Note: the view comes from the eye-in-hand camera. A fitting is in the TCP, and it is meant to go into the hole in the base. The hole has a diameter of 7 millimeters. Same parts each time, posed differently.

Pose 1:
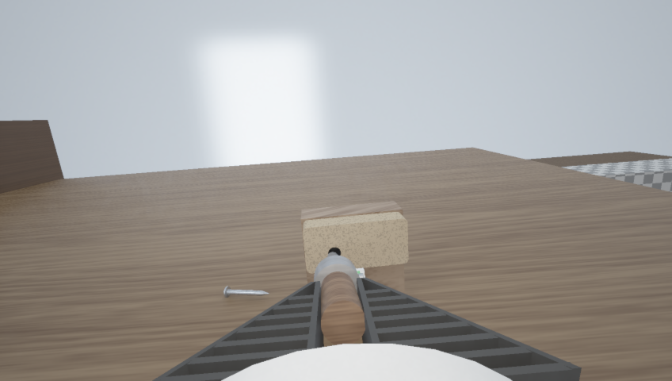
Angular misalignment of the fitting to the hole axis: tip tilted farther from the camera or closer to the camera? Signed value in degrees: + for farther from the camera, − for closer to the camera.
13
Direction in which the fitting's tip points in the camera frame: [-0.05, -0.01, 1.00]

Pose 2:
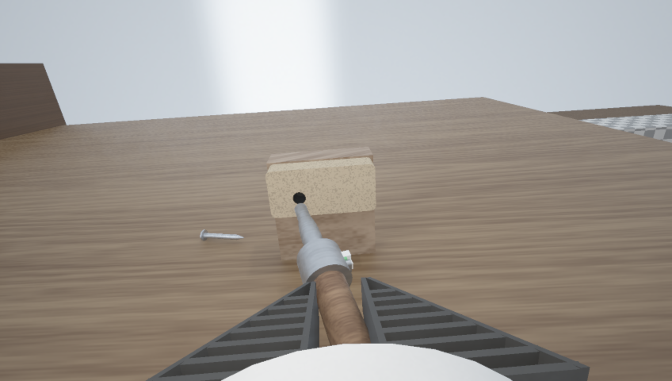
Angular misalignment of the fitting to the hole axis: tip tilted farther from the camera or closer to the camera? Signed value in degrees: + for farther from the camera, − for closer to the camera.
-5
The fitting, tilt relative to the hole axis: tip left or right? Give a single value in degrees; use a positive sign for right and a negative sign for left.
-16
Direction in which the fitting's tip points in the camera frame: [-0.29, -0.48, 0.83]

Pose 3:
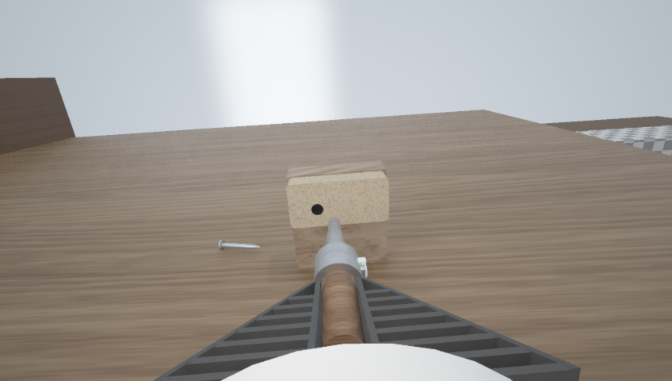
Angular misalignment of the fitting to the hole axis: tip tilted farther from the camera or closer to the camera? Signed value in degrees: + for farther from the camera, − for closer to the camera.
0
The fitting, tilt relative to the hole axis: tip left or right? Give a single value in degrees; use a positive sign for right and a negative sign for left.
0
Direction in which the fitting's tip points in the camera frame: [-0.04, -0.34, 0.94]

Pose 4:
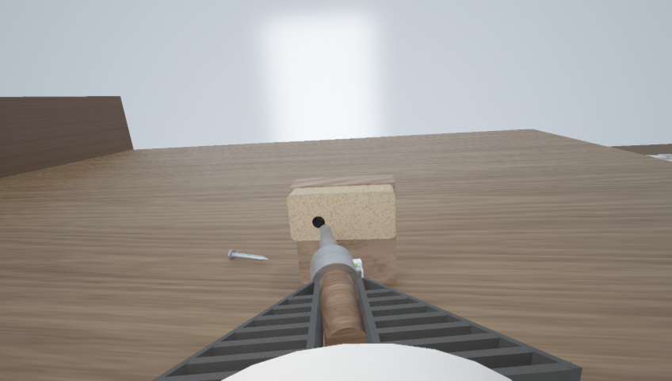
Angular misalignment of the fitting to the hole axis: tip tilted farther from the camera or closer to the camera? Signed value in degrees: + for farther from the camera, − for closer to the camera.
4
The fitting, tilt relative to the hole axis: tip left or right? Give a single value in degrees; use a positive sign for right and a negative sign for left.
-11
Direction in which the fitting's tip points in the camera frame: [-0.11, -0.27, 0.96]

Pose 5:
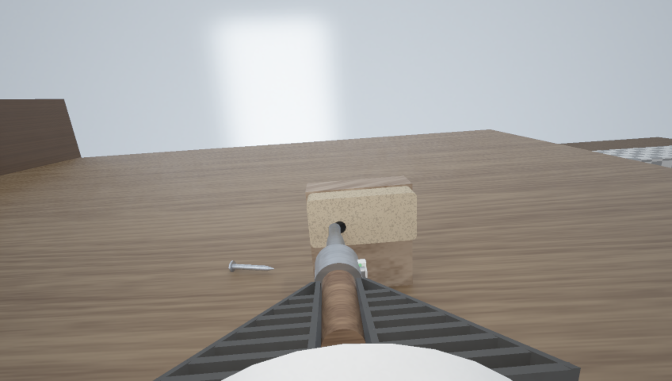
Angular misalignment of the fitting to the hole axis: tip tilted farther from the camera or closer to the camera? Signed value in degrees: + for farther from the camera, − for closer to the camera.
0
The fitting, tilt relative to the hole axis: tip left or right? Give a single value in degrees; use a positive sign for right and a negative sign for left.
0
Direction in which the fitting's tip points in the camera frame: [-0.04, -0.28, 0.96]

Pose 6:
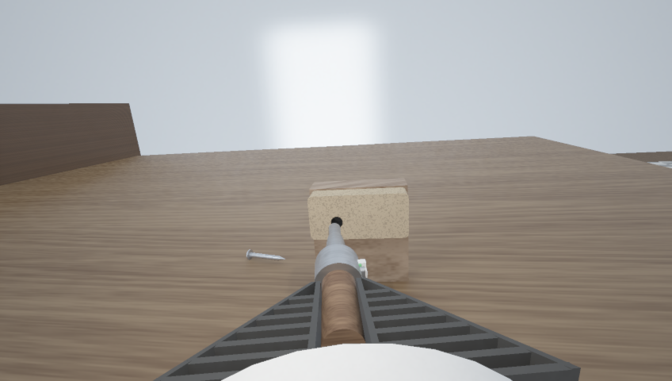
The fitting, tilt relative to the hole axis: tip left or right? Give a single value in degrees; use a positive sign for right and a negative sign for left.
-8
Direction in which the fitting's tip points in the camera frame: [-0.04, -0.28, 0.96]

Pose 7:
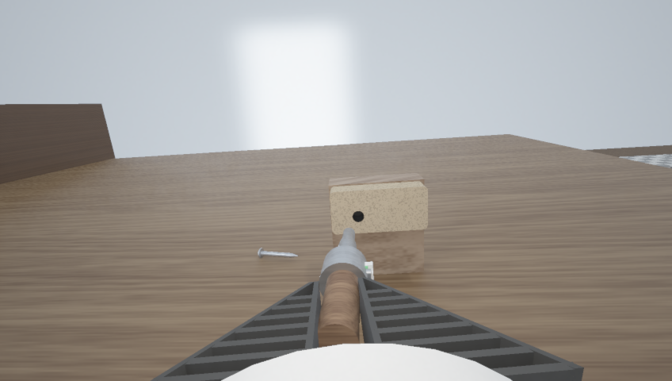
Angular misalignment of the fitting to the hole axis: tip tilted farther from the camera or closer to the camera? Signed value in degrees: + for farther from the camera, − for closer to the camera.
2
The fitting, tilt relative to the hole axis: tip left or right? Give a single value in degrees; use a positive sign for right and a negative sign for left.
3
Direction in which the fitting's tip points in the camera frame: [0.08, -0.24, 0.97]

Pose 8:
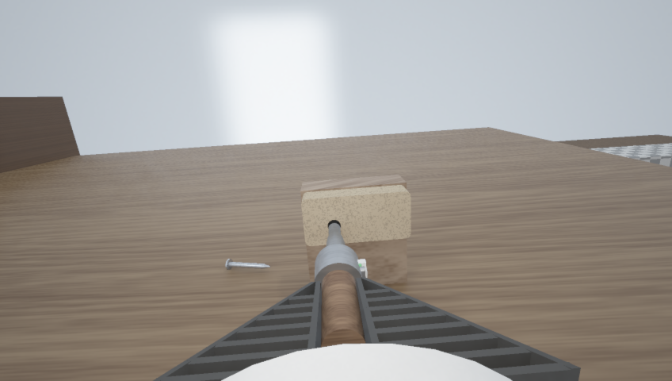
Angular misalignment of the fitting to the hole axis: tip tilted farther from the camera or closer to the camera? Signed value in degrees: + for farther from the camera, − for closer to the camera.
0
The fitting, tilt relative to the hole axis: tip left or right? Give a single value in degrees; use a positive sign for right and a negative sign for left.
0
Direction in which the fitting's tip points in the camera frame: [-0.04, -0.28, 0.96]
